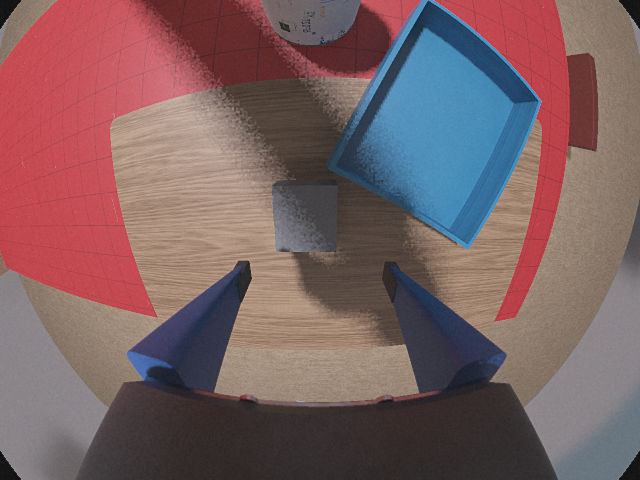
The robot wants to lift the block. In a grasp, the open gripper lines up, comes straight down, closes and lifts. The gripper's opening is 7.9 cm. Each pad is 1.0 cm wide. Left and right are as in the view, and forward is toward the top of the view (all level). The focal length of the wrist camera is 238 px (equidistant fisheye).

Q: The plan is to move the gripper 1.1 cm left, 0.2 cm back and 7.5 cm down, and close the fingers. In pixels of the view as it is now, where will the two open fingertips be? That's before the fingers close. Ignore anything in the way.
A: (260, 229) and (349, 229)

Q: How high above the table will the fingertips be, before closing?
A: 1.0 cm

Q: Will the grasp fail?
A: No.

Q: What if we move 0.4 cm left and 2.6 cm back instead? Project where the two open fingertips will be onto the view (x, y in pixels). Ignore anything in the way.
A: (251, 303) and (372, 304)

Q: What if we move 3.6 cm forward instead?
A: (243, 212) and (389, 213)

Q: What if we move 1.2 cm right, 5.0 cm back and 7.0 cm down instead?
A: (288, 278) and (371, 277)

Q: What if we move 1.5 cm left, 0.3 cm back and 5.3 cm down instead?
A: (250, 239) and (348, 240)

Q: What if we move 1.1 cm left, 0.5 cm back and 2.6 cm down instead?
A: (246, 257) and (358, 258)

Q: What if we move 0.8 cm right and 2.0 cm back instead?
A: (267, 297) and (390, 297)

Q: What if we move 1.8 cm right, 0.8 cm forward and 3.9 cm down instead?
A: (286, 233) and (393, 234)

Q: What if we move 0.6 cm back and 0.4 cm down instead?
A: (253, 275) and (380, 275)
